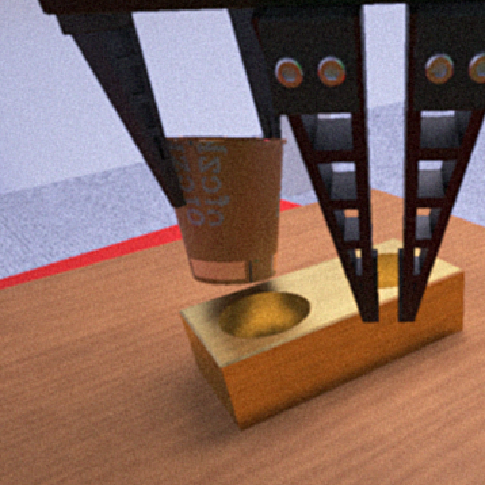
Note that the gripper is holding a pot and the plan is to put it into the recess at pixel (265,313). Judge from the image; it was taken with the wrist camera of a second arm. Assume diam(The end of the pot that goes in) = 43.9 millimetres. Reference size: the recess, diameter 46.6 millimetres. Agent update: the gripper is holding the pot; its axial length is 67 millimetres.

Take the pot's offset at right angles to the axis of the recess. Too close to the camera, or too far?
Too far.
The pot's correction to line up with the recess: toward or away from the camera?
Toward
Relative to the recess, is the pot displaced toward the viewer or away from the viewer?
Away from the viewer
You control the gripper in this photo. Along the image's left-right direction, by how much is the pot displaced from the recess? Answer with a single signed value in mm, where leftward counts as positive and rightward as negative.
+9.7 mm
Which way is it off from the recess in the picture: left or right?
Left
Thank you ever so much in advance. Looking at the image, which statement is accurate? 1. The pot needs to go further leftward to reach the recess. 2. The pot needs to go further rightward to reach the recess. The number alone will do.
2
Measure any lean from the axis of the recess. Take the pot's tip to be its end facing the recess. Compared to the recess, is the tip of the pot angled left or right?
Left.
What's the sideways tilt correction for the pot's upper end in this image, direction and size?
Left, 8°
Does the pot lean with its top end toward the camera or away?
away
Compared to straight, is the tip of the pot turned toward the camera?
Yes
